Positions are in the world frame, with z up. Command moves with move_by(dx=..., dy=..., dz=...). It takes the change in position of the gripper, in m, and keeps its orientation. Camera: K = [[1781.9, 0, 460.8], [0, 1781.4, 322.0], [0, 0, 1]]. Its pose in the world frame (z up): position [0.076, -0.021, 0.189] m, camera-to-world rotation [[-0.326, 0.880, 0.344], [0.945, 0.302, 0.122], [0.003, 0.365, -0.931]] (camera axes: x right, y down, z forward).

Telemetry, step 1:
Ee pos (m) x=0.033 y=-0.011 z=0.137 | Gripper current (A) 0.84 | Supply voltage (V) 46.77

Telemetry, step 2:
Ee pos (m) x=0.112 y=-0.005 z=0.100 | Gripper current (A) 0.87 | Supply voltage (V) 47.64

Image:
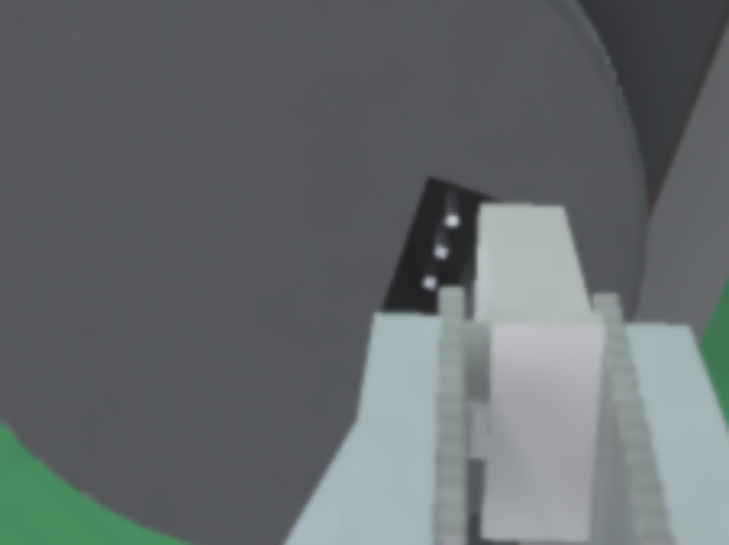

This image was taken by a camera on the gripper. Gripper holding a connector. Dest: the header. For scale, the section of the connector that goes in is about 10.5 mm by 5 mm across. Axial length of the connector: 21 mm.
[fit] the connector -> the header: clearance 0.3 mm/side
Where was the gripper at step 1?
x=0.033 y=-0.011 z=0.137
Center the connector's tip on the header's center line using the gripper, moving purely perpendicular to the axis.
move_by(dx=0.006, dy=-0.003, dz=0.000)
